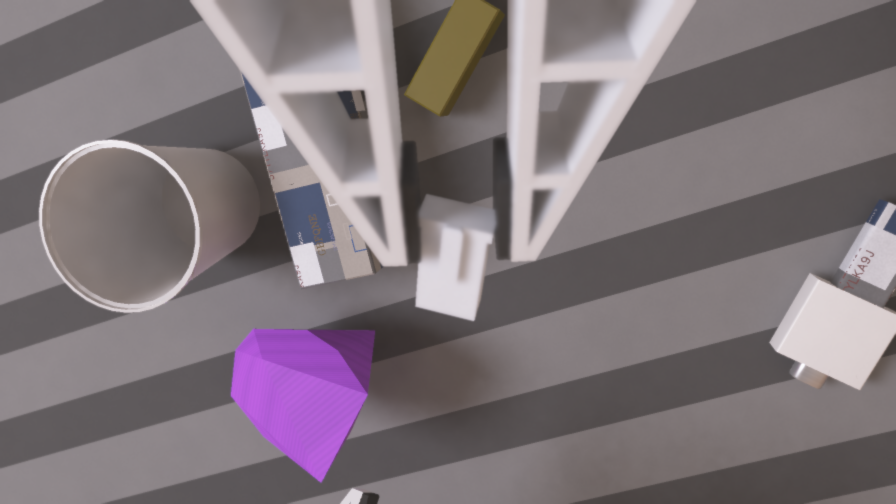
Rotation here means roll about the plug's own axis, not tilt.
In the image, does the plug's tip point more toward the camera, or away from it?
away
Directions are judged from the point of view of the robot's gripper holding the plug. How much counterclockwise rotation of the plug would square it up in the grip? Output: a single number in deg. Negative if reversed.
15
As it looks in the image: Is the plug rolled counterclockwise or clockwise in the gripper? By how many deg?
clockwise, 15°
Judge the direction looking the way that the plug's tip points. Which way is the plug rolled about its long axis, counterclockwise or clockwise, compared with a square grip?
clockwise
